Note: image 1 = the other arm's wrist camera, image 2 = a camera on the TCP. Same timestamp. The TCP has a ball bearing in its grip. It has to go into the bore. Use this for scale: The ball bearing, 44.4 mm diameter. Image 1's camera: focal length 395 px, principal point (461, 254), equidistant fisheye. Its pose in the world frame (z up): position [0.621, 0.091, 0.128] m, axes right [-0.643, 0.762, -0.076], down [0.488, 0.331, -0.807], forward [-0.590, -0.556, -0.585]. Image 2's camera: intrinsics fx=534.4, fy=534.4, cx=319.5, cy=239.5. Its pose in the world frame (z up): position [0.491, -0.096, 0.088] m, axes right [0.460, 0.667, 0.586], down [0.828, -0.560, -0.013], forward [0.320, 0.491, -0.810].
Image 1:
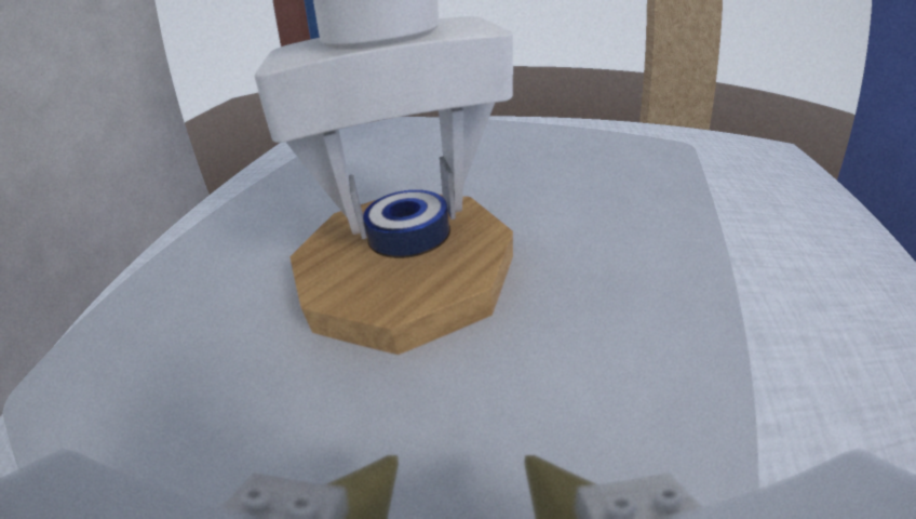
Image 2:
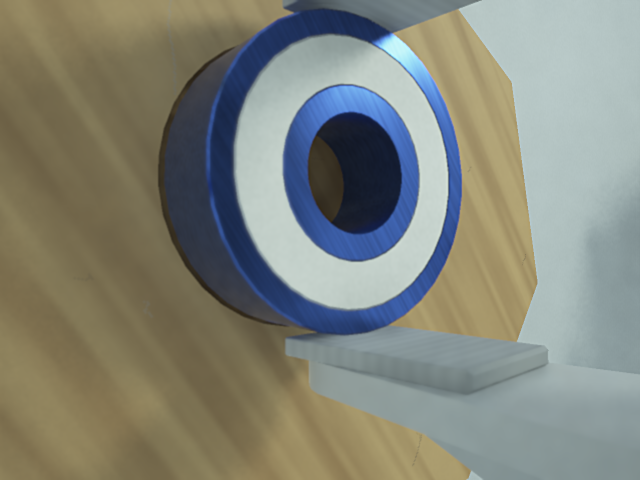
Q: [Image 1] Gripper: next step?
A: It's lined up and straight, so slide it straight in.
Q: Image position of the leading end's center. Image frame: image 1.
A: (408, 231)
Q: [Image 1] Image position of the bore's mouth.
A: (408, 233)
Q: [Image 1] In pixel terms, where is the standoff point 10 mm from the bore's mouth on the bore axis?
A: (405, 217)
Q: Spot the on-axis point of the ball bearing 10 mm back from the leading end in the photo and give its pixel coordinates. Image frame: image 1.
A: (405, 215)
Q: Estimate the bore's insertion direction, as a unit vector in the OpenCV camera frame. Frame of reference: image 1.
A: [0.08, 0.81, 0.59]
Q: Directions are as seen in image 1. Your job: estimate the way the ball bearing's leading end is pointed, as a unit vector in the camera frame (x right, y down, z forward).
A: [0.08, 0.81, 0.59]
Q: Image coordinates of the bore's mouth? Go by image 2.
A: (297, 183)
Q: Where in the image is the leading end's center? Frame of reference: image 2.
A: (301, 183)
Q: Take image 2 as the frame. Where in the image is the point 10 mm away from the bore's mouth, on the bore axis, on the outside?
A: (335, 177)
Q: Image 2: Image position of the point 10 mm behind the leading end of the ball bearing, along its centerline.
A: (340, 176)
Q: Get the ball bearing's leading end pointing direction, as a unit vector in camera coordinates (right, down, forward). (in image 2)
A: [-0.59, 0.01, 0.81]
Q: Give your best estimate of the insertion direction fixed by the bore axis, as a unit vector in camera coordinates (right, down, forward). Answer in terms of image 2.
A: [-0.59, 0.01, 0.81]
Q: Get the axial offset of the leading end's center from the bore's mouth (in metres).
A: 0.0012 m
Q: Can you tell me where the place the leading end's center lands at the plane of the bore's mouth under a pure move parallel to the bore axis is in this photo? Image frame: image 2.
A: (297, 183)
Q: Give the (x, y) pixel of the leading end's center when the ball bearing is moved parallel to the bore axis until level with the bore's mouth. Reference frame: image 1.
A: (408, 233)
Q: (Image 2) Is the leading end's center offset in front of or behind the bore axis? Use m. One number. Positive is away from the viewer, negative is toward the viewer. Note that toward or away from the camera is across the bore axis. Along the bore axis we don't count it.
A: 0.0000
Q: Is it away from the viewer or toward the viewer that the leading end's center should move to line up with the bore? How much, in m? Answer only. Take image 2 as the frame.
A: 0.0000 m
